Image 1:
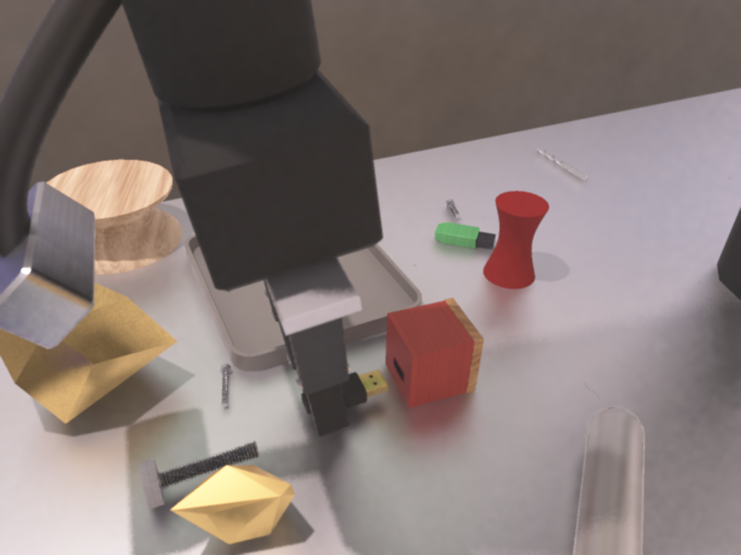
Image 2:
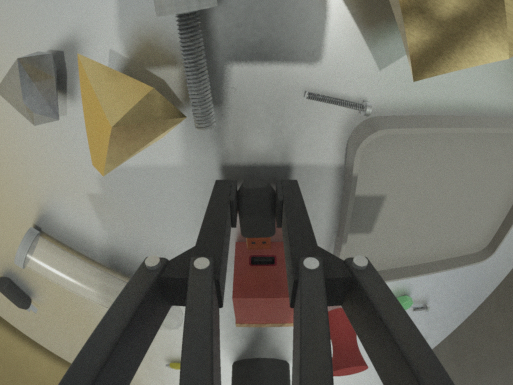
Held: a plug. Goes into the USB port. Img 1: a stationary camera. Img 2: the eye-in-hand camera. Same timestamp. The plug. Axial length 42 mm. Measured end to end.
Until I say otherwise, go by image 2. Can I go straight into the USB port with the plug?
Not yet. Tilt the plug's tail end 3° right, pivoting on its tip. Shift the plug 2.1 mm right and 2.7 mm toward the camera. Then push it straight in.

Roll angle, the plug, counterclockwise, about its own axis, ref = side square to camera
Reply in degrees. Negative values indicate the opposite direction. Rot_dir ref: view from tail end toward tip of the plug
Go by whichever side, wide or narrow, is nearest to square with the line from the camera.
-3
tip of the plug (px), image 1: (383, 380)
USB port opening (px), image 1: (398, 369)
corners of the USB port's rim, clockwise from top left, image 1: (394, 357), (403, 374), (403, 381), (394, 364)
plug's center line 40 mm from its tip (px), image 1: (307, 402)
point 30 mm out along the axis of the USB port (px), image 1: (342, 383)
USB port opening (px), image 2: (262, 260)
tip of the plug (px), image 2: (259, 246)
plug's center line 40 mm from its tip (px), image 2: (255, 186)
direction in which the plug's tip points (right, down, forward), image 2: [0.05, 0.76, 0.65]
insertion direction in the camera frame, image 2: [0.00, 0.75, 0.66]
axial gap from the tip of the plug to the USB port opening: 9.0 mm
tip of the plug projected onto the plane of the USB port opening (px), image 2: (259, 256)
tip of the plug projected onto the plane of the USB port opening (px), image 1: (400, 375)

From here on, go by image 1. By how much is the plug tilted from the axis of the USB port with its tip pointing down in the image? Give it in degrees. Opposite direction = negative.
-2

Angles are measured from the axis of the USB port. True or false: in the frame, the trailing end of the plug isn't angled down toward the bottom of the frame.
False
